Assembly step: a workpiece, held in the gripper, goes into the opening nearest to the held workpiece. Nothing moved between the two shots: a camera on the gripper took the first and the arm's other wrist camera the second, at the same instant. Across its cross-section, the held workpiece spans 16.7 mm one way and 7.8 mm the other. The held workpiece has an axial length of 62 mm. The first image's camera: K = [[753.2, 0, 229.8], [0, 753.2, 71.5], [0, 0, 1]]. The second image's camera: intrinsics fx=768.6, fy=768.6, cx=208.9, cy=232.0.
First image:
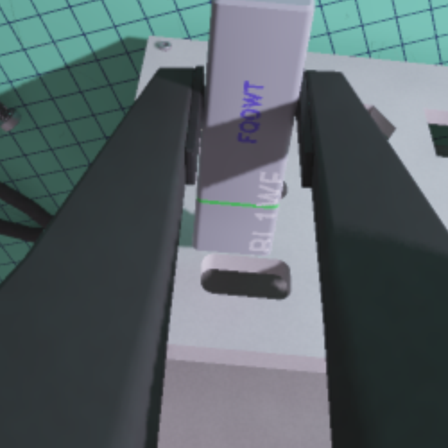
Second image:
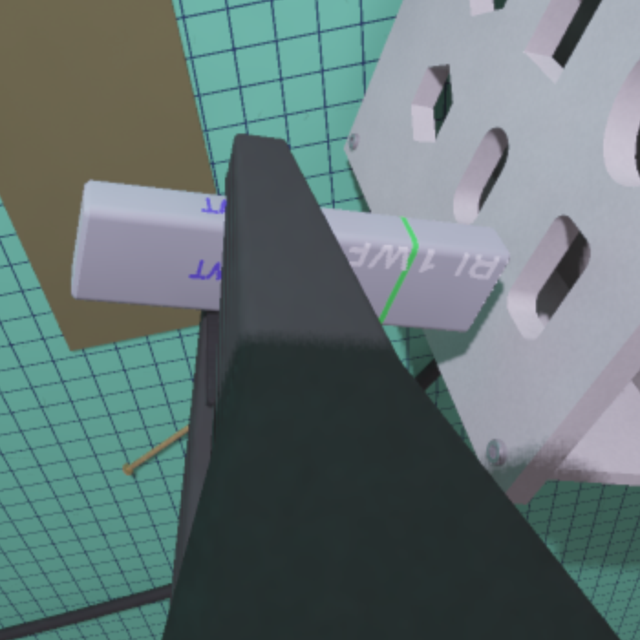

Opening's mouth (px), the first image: (246, 276)
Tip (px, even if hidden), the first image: (231, 240)
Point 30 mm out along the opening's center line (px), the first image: (263, 178)
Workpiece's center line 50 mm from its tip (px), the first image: (255, 53)
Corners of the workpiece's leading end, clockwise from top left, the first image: (197, 226), (267, 231), (267, 255), (195, 249)
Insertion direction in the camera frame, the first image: [-0.10, 0.79, 0.60]
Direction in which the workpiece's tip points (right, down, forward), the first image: [-0.08, 0.79, 0.61]
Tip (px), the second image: (481, 281)
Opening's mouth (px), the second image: (545, 278)
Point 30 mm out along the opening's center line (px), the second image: (364, 255)
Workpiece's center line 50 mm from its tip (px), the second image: (166, 249)
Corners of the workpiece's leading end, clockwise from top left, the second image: (494, 230), (511, 257), (468, 330), (454, 302)
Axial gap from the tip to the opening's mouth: 8.0 mm
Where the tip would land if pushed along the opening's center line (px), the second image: (525, 286)
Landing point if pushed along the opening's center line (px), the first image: (228, 264)
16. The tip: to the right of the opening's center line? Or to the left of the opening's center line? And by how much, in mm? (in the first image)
Left, 4.3 mm
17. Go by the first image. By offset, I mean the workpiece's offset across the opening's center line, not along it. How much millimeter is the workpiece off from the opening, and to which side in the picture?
4.3 mm to the left
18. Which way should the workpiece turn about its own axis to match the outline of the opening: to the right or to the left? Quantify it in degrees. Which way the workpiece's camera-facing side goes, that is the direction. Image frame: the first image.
0°
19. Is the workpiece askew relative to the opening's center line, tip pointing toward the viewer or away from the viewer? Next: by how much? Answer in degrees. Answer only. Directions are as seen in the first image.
Away, 1°
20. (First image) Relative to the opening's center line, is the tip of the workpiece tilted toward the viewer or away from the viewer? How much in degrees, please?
Away, 1°
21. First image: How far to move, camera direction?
2.2 mm toward the camera.
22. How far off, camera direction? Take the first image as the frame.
2.2 mm too far from the camera.
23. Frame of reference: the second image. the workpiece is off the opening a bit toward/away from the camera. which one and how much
away, 4.6 mm
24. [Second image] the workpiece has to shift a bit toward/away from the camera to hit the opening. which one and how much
toward, 4.6 mm
